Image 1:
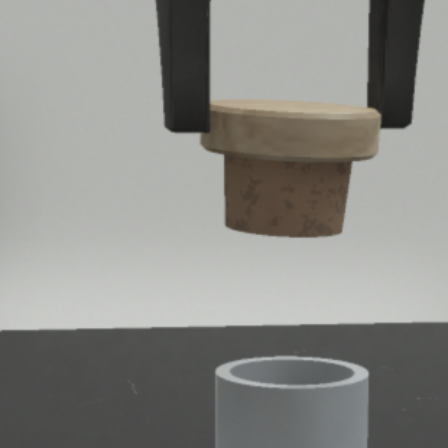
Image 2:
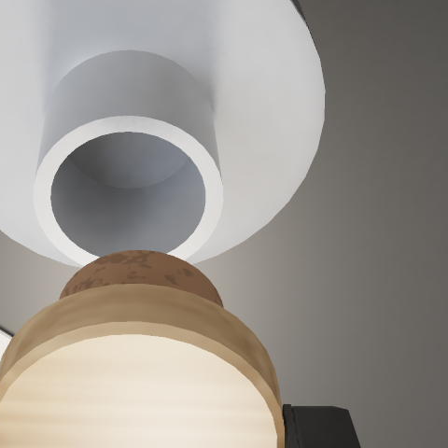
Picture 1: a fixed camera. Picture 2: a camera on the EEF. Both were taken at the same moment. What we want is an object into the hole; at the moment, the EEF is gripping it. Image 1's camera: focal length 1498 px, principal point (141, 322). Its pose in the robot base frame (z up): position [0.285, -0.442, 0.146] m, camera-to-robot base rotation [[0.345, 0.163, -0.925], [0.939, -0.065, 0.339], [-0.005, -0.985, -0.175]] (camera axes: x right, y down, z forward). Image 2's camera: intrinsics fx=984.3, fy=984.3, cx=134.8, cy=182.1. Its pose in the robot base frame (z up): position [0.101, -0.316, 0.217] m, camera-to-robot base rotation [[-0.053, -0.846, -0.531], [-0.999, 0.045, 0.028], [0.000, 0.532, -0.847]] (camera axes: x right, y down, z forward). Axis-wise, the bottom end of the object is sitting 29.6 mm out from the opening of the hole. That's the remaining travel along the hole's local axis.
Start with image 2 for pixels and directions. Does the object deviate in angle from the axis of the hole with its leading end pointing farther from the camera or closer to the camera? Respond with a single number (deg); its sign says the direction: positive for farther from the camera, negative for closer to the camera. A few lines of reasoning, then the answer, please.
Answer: If it were straight, the object would be seen about 40° from end-on
It's seen about 37° from end-on
Its back end leans 40 - 37 = 3° closer to the camera, so its leading end points farther from the camera
Answer: 3
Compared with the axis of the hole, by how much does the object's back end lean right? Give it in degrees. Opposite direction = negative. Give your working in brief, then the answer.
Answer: Leading end at (140, 321)
20 mm back along its center line: (135, 421)
If it were straight, that would be at (141, 427)
The difference has a component of 5.6 px left
At about 8.21 px/mm, that's 5.6 / 8.21 = 0.7 mm
Its back end leans asin(0.7 / 20) = 2° that way, so its leading end points right
Answer: -2
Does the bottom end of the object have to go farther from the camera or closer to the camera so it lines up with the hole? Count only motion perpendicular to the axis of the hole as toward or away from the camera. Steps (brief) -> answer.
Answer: Image 2: leading end at (140, 321), hole at (128, 199)
Image 1: leading end at (283, 228), hole at (291, 371)
Let g be the gap along the axis, d the offset away from image 2's camera, and s the offset to the right in image 2
s ≈ 1.9 mm
In image 2 it looks 16.9 mm out along the axis: 0.55 g + 0.84 d - 0.01 s = 16.9
In image 1 it looks 29.0 mm out along the axis: 0.98 g + 0.19 d - 0.08 s = 29.0
Solving: g = 29.6 mm, d = 0.8 mm
Answer: Closer
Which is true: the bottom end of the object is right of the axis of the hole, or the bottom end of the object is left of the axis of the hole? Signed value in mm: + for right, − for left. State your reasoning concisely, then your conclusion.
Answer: Leading end at (140, 321), hole at (128, 199)
Gap along the axis ≈ 29.6 mm
Pushed straight in, it lands at (139, 204)
Its miss has a component of 11.3 px right
Scale that way ≈ 6.08 px/mm
Offset = 11.3 / 6.08 = 1.9 mm
Answer: 1.9
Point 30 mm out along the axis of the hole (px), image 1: (293, 226)
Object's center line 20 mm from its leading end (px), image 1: (289, 128)
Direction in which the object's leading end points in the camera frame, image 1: [-0.04, 0.98, 0.21]
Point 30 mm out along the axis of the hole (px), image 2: (126, 318)
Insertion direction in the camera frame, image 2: [0.00, -0.53, 0.85]
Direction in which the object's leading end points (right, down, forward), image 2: [0.03, -0.49, 0.87]
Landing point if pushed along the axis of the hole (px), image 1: (281, 371)
